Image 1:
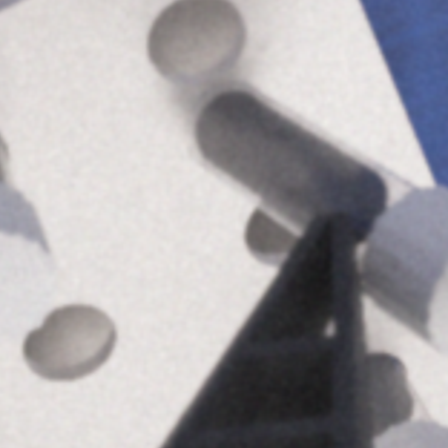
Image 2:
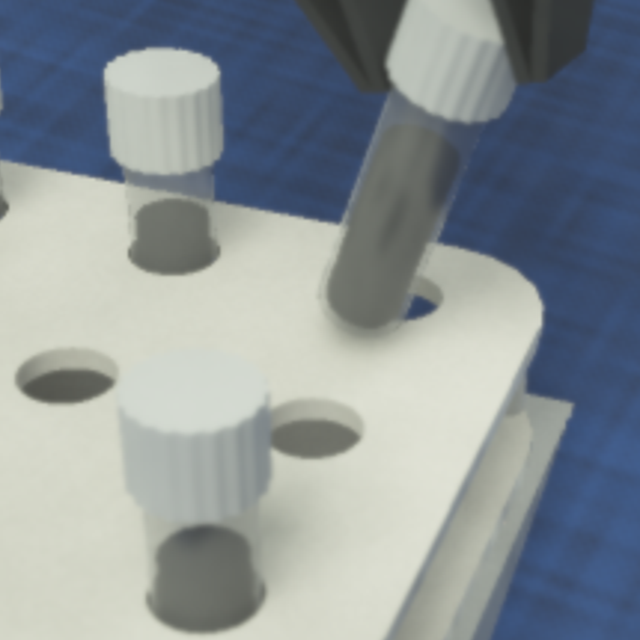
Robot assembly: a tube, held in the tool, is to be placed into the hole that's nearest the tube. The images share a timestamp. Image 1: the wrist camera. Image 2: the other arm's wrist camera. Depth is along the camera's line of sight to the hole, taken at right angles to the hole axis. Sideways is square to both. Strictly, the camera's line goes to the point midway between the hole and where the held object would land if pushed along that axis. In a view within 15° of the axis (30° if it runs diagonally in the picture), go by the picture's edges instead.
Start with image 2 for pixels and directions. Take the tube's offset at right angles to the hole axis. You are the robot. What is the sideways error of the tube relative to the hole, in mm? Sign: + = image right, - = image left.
-4 mm
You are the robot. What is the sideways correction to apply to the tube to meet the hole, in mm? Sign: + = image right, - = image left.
+4 mm
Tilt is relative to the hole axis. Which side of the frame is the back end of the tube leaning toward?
Right
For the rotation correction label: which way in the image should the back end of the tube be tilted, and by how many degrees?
Left, 16°
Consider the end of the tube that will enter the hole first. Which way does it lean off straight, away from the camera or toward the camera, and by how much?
Away from the camera, 9°
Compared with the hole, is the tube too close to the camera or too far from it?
Too close
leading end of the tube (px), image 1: (221, 122)
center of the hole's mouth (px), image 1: (196, 40)
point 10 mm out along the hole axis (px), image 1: (221, 83)
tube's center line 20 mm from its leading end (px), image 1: (331, 194)
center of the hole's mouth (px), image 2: (396, 296)
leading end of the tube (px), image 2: (358, 309)
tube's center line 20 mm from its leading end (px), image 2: (410, 176)
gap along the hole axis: 3 mm
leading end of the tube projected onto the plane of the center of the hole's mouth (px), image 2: (358, 331)
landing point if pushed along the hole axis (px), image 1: (213, 108)
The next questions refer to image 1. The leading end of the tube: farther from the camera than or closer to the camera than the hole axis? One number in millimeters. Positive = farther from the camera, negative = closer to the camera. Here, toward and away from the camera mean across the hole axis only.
9
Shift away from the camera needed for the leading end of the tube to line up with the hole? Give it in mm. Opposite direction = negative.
-9
